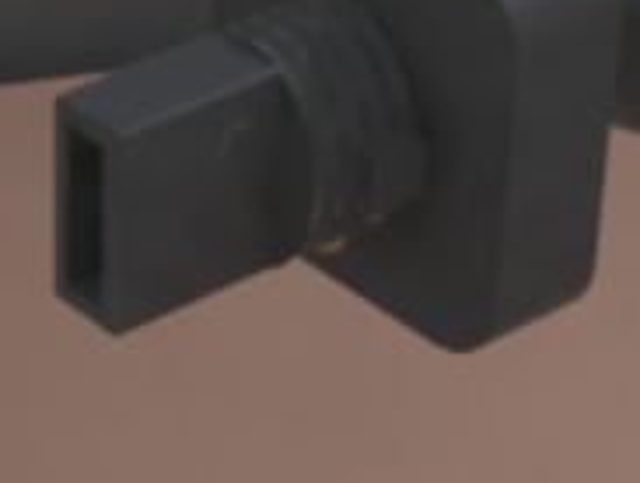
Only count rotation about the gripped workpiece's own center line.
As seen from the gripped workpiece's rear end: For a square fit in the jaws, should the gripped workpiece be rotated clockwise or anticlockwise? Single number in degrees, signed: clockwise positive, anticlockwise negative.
20
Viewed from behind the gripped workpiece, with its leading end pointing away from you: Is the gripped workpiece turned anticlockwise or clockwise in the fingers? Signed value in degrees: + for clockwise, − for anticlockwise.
-20
